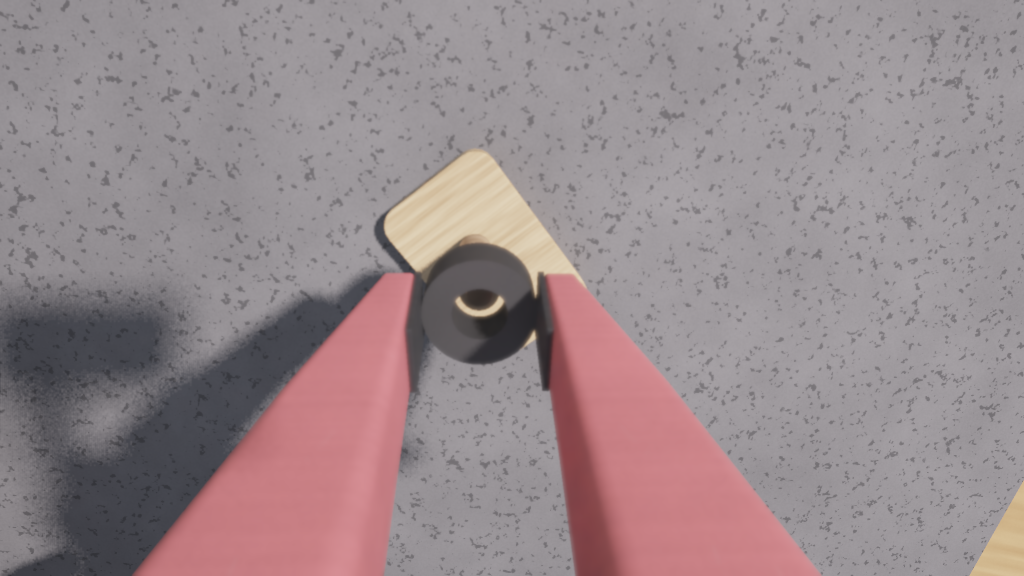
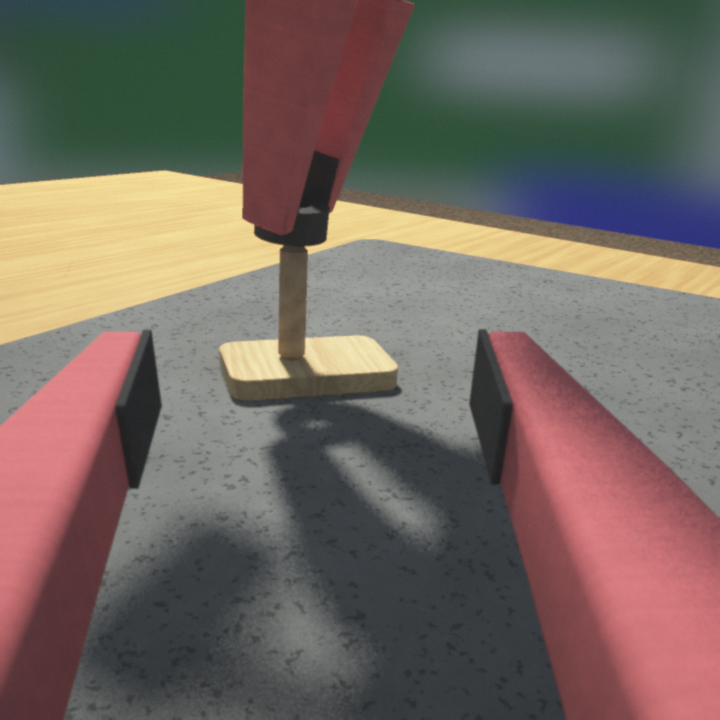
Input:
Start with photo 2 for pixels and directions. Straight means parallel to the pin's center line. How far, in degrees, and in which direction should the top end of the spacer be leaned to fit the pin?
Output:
3.3° to the left
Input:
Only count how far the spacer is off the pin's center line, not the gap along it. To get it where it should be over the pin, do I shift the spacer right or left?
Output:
right
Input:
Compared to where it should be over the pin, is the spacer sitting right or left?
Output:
left
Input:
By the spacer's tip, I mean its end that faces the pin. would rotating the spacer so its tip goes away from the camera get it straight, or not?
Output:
no
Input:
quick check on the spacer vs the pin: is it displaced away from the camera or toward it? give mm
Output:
away from the camera, 0.6 mm
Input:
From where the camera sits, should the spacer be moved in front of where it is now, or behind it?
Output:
in front
